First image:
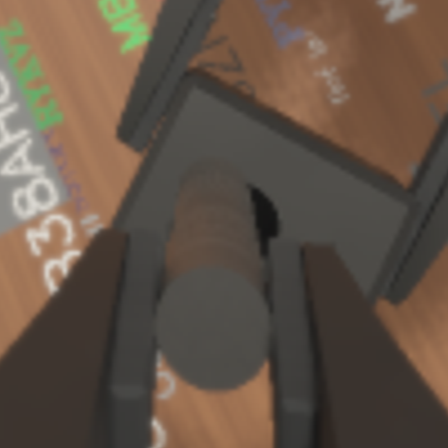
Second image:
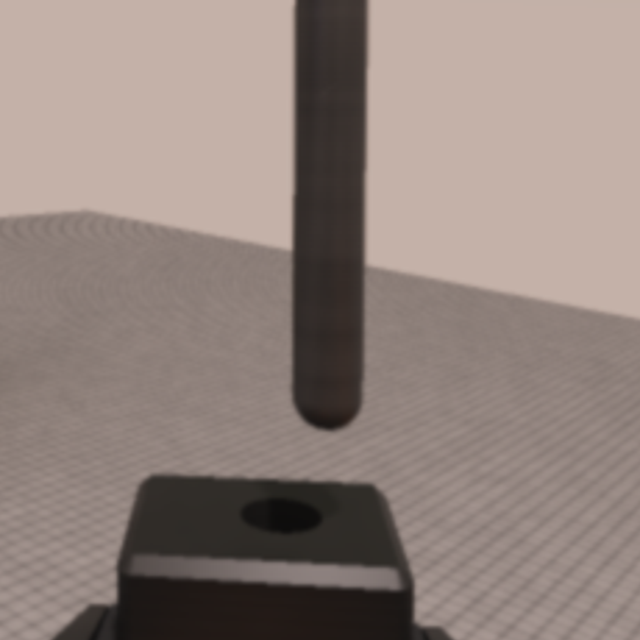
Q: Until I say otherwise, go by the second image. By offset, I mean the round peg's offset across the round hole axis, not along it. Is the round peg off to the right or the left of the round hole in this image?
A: The right
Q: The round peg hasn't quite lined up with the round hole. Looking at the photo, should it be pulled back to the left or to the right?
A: It should be pulled back to the left.
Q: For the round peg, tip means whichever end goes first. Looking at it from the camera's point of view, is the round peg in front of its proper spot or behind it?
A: front
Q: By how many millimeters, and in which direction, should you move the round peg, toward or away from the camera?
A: 3.0 mm away from the camera
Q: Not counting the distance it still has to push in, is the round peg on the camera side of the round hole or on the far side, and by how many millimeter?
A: On the camera side, 3.0 mm.
